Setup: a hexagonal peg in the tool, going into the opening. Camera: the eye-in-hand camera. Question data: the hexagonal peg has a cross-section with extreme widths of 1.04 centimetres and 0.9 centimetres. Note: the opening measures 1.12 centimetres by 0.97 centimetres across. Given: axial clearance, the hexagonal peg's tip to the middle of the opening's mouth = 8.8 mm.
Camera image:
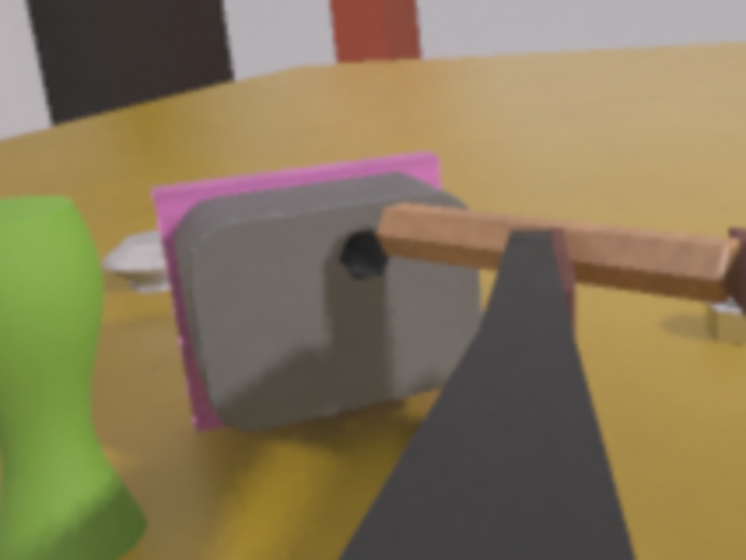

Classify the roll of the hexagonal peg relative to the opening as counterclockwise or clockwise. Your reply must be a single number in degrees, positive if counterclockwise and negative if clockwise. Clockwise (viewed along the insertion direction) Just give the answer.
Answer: -4

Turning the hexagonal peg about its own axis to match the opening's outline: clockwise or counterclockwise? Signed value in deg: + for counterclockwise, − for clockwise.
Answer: 4

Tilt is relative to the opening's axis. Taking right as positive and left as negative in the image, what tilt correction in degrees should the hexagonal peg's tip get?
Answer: 33°

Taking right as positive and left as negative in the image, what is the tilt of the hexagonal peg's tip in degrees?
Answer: -33°

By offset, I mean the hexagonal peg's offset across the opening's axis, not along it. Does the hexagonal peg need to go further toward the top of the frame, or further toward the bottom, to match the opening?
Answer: Further toward the bottom

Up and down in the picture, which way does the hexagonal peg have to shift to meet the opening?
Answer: Down
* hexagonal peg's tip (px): (392, 228)
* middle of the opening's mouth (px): (366, 254)
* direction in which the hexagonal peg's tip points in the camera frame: [-0.84, -0.12, 0.54]
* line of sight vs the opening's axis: 20°
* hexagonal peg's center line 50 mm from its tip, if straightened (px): (498, 301)
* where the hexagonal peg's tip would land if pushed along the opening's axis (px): (379, 219)
